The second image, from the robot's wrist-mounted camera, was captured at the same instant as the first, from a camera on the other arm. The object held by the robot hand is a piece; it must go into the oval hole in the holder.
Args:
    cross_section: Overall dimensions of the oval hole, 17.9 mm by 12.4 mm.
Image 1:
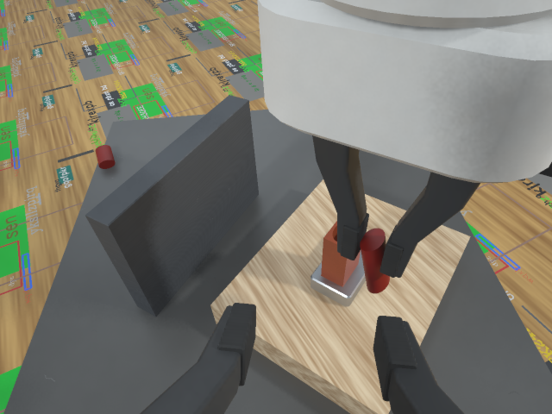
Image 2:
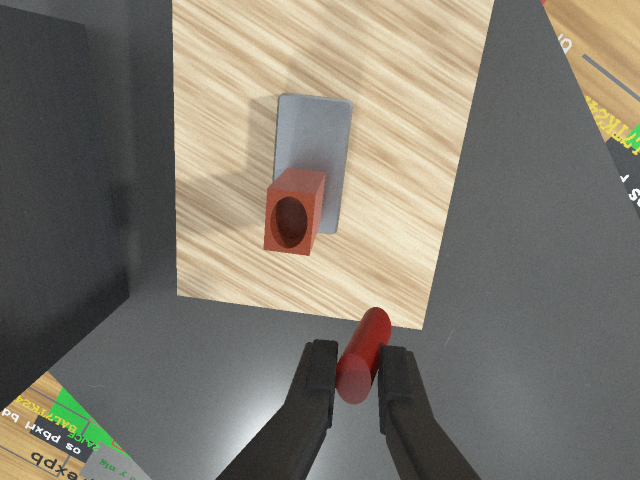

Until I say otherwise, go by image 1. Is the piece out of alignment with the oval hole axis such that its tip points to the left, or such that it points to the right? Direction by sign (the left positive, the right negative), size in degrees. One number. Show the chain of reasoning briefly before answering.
Tip at [378, 281]
20 mm back along its center line: [374, 252]
If it were straight, that would be at [384, 256]
The difference has a component of 10.7 px to the left
At about 2.28 px/mm, that's 10.7 / 2.28 = 4.7 mm
Its back end leans asin(4.7 / 20) = 14° that way, so its tip points to the right
=> -14
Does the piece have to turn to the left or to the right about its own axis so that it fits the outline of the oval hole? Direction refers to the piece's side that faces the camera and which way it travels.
Left
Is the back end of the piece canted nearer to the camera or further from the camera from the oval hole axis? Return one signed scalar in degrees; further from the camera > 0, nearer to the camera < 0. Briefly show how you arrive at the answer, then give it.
Tip at [378, 281]
20 mm back along its center line: [374, 252]
If it were straight, that would be at [384, 256]
The difference has a component of 3.0 px further from the camera
At about 1.71 px/mm, that's 3.0 / 1.71 = 1.8 mm
Its back end leans asin(1.8 / 20) = 5° that way, so its tip points nearer to the camera
=> 5
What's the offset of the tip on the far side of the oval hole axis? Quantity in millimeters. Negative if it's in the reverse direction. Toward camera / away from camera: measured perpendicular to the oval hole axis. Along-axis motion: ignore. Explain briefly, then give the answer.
Image 1: tip at [378, 281], oval hole at [344, 231]
Image 2: tip at [375, 328], oval hole at [288, 223]
Let g be the gap along the axis, d the offset away from image 1's camera, and s the offset to the right in image 1
s ≈ 21.8 mm
In image 1 it looks -22.0 mm out along the axis: 0.66 g + 0.75 d - 0.05 s = -22.0
In image 2 it looks 16.3 mm out along the axis: 0.34 g - 0.7 d - 0.62 s = 16.3
Solving: g = 10.8 mm, d = -37.4 mm
=> -37.4
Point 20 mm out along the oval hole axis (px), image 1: [347, 207]
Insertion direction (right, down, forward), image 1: [0.04, 0.69, 0.72]
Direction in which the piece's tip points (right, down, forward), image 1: [0.24, 0.77, 0.59]
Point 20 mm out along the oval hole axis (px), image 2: [277, 244]
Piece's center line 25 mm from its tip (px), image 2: [355, 372]
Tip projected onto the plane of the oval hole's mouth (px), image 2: [374, 312]
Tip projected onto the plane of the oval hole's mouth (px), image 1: [375, 293]
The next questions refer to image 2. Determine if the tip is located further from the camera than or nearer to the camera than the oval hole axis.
Further
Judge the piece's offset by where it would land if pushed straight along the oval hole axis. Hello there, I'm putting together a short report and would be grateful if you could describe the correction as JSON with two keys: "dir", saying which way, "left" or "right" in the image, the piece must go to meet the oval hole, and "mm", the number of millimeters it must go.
{"dir": "left", "mm": 33.6}
